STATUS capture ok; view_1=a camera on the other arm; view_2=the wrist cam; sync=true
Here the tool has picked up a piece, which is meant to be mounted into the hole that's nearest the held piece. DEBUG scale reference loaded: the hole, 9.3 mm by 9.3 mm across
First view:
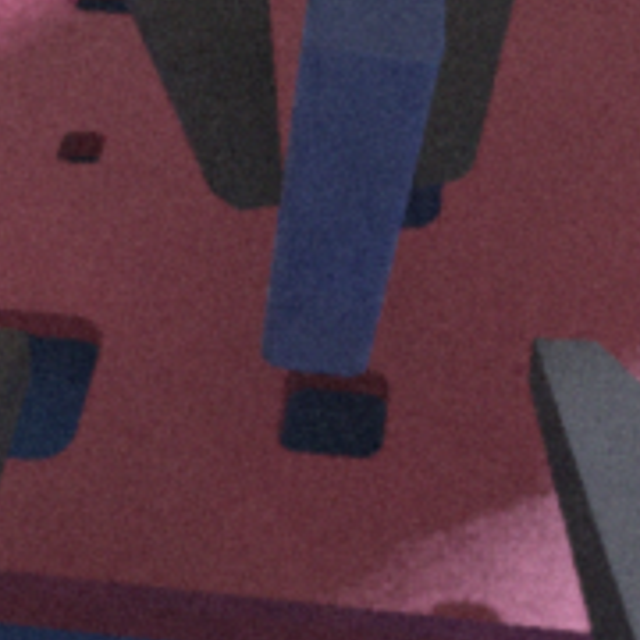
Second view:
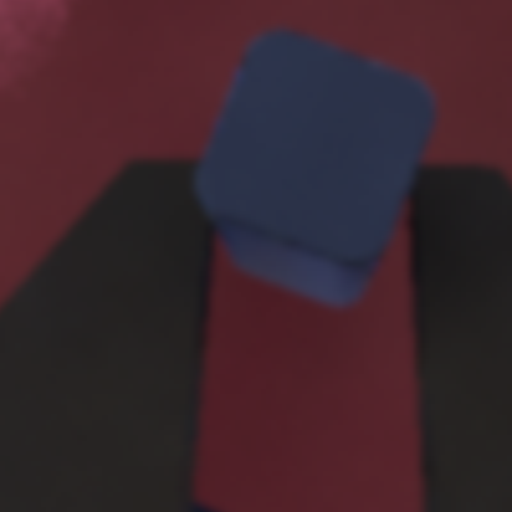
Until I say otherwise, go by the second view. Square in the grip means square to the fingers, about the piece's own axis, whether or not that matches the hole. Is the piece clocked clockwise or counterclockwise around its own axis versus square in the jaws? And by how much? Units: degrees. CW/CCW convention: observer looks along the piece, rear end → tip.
20.1° clockwise
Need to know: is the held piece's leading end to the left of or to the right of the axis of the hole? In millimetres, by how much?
0.5 mm right
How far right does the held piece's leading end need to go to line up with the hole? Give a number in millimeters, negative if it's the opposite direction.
-0.5
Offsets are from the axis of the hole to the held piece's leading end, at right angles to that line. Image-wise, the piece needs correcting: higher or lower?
Higher
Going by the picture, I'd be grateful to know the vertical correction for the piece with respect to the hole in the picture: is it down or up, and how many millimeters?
Up, 2.9 mm
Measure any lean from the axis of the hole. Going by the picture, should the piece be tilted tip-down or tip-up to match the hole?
tip-up
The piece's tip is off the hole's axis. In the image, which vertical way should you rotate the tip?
Up
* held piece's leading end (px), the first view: [316, 330]
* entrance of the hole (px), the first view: [333, 410]
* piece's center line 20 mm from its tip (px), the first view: [347, 163]
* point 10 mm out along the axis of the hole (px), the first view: [332, 339]
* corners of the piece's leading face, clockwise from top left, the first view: [267, 282], [371, 295], [367, 380], [258, 367]
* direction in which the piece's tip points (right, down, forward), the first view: [-0.11, 0.67, 0.74]
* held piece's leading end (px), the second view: [314, 220]
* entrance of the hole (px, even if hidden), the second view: [292, 182]
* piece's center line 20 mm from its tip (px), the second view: [315, 183]
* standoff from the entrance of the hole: 7.8 mm
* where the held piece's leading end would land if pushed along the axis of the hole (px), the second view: [299, 226]
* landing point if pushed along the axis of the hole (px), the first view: [318, 385]
